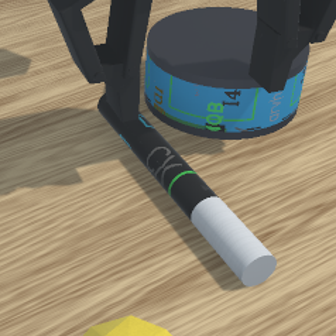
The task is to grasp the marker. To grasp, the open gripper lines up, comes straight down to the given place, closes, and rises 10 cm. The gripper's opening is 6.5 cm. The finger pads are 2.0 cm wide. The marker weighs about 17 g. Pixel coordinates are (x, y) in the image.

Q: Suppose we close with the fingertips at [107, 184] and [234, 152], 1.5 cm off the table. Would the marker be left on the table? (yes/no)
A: yes
